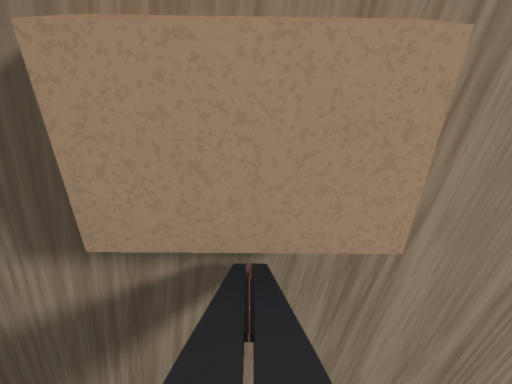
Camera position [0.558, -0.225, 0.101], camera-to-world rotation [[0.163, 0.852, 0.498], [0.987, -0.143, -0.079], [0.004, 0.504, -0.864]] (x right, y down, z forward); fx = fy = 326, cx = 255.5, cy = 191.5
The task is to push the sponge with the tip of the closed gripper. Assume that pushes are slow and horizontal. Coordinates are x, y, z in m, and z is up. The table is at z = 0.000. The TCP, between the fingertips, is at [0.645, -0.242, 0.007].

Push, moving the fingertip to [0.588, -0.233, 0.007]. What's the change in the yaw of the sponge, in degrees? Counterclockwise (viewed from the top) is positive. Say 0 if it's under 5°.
0

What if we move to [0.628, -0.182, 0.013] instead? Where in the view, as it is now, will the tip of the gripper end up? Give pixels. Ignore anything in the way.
[419, 219]

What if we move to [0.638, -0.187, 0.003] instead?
[391, 227]
